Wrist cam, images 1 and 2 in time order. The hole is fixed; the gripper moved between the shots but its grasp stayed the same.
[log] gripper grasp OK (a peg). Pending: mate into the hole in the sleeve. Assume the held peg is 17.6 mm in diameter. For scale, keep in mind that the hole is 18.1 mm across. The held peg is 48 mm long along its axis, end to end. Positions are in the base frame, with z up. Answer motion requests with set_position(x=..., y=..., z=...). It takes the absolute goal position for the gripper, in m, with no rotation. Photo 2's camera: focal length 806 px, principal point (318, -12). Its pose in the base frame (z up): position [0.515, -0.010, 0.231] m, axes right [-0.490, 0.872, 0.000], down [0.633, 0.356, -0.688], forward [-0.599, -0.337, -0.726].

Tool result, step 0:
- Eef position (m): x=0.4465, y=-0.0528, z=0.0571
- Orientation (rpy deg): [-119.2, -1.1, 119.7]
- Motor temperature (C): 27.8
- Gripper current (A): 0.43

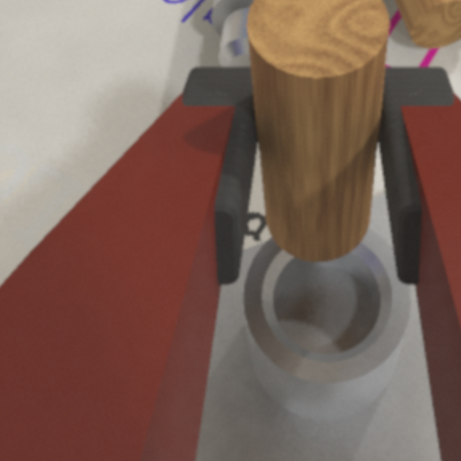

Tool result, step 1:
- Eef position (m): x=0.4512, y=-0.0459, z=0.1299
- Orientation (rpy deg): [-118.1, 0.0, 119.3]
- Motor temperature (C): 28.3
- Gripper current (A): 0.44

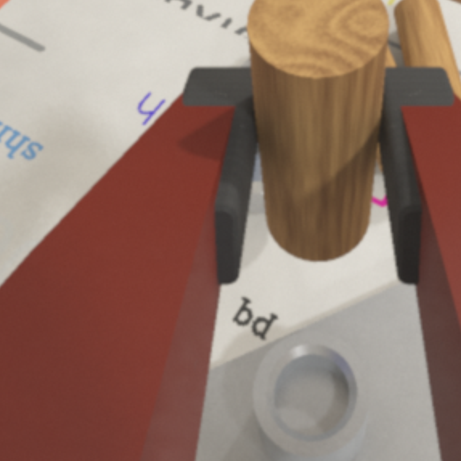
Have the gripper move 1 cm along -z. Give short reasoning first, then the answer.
Now at x=0.4512, y=-0.0459, z=0.1299
Move by x=0.0000, y=0.0000, z=-0.0100
x: 0.4512 + 0.0000 = 0.4512
y: -0.0459 + 0.0000 = -0.0459
z: 0.1299 - 0.0100 = 0.1199
Answer: set_position(x=0.4512, y=-0.0459, z=0.1199)

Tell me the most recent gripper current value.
0.44 A

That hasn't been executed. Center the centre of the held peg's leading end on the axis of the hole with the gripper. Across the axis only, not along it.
set_position(x=0.4549, y=-0.0456, z=0.1299)
